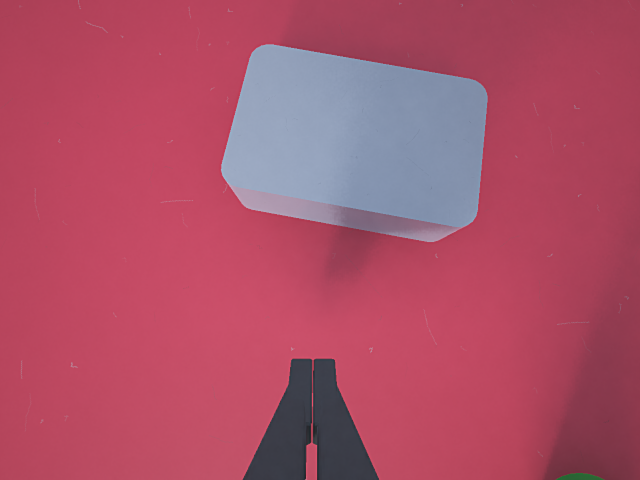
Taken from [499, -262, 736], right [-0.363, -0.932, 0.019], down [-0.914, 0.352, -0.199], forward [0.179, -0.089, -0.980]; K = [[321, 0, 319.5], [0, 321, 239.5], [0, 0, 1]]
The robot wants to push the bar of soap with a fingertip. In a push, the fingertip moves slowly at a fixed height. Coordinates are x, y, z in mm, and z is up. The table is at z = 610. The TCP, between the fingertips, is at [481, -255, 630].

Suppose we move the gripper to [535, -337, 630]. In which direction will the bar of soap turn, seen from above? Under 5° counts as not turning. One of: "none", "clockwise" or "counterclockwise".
counterclockwise

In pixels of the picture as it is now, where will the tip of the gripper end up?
[470, 132]

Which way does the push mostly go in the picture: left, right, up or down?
up

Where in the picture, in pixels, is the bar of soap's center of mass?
[354, 148]

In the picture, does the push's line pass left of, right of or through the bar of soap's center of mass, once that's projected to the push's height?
Right of it

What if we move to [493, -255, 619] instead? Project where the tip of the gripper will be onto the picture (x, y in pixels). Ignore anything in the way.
[301, 328]

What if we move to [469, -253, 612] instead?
[319, 394]
